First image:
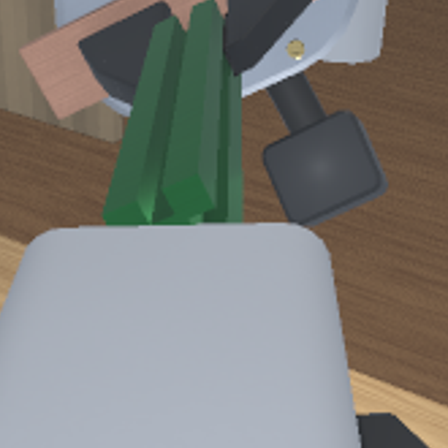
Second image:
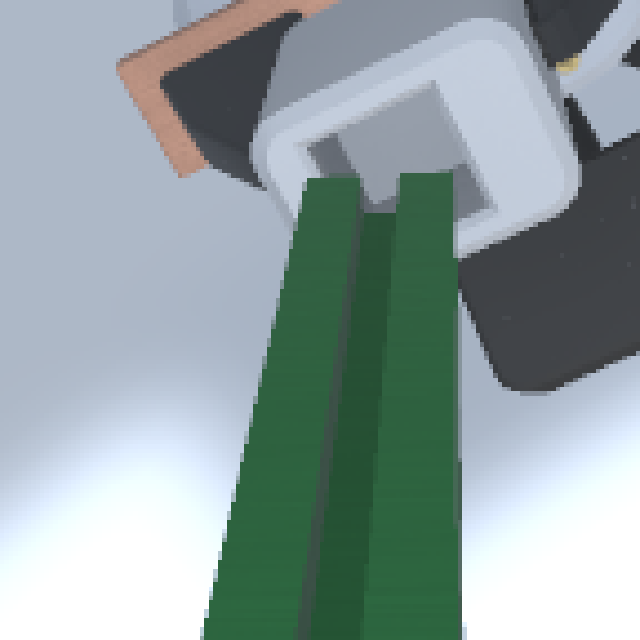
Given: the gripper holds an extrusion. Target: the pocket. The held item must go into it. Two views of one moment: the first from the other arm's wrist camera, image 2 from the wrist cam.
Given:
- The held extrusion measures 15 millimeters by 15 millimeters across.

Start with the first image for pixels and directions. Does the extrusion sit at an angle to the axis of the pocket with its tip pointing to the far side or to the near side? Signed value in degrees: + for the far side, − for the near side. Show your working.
Tip at (173, 239)
50 mm back along its center line: (188, 119)
If it were straight, that would be at (189, 115)
The difference has a component of 3.9 px to the far side
At about 5.17 px/mm, that's 3.9 / 5.17 = 0.8 mm
Its rear end leans asin(0.8 / 50) = 1° that way, so its tip points to the near side
Answer: -1

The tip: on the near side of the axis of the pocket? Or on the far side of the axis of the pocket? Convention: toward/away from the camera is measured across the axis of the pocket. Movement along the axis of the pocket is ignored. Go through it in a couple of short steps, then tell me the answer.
The first image: tip at (173, 239), pocket at (159, 316)
The second image: tip at (384, 243), pocket at (398, 180)
Let g be the gap along the axis, d the offset away from the first image's camera, and s the offset to the right in the first image
s ≈ 0.5 mm
In the first image it looks 11.1 mm out along the axis: 0.53 g - 0.85 d = 11.1
In the second image it looks -1.1 mm across the axis (right is positive): -0.63 d + 0.77 s = -1.1
Solving: g = 24.7 mm, d = 2.4 mm
Answer: Far side

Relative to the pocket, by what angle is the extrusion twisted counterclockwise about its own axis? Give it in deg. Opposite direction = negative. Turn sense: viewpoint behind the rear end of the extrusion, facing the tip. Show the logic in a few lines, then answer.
Across its tip, its midline runs from (126, 259) to (221, 219)
Matched to the pocket, that would run from (120, 240) to (226, 238)
So it's rolled about 23° clockwise
Answer: -23

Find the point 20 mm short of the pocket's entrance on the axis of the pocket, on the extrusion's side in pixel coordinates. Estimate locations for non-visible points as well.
(169, 239)

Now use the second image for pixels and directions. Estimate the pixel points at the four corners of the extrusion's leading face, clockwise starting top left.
(306, 177), (453, 171), (459, 307), (318, 312)

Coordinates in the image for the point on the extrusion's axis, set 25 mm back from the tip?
(374, 347)

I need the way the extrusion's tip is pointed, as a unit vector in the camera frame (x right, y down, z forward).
[0.01, -0.50, 0.87]

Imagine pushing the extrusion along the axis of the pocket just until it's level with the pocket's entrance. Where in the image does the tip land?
(389, 162)

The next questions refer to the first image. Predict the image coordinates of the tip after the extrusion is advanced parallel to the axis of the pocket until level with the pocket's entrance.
(161, 333)
